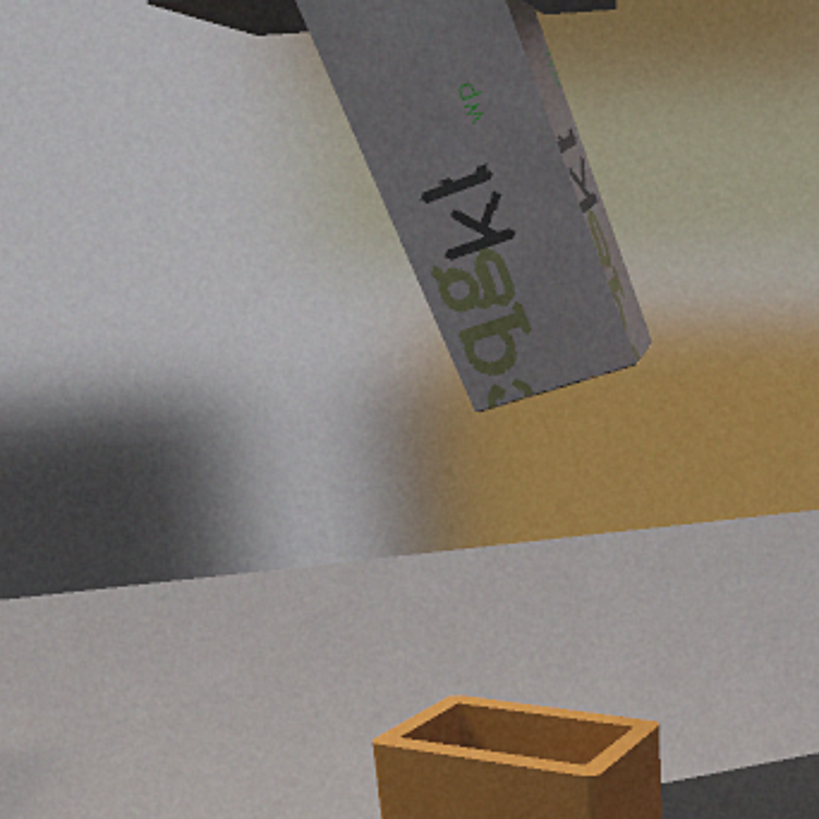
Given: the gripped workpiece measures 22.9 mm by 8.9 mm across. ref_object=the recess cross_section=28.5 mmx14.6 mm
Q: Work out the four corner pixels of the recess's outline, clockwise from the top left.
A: [399, 737], [458, 702], [634, 726], [585, 765]

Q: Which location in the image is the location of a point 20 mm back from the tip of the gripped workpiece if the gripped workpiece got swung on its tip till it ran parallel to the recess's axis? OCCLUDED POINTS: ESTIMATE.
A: [555, 212]

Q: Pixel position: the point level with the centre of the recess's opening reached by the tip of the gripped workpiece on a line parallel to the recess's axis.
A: [582, 713]

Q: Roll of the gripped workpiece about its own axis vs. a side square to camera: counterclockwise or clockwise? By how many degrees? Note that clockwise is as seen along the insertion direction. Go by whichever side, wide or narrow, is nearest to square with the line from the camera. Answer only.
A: 21° clockwise

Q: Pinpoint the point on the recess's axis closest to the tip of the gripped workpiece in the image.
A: [491, 385]

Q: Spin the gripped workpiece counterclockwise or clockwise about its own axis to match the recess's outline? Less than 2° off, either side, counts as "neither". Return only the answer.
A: clockwise

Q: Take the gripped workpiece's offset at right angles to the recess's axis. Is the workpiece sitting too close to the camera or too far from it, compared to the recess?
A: Too far

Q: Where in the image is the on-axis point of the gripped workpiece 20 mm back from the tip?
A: [503, 223]

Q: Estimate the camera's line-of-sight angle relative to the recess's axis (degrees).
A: 69

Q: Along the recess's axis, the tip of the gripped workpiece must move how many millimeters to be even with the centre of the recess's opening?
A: 46.1 mm

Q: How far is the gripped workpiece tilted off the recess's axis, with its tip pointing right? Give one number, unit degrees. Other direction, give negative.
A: 19

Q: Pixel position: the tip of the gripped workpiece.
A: [564, 379]

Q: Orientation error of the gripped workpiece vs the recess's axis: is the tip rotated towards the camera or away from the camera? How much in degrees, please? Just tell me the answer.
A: 7° away
